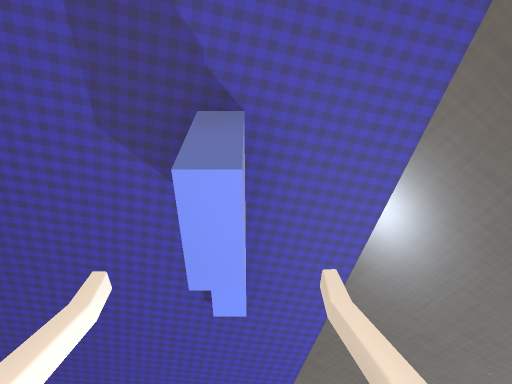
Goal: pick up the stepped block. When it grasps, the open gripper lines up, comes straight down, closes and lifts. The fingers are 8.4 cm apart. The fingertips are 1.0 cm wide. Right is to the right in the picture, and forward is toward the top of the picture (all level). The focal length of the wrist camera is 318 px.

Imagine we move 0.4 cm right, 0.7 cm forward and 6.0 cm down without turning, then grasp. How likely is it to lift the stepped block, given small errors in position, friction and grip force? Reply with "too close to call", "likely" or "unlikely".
likely
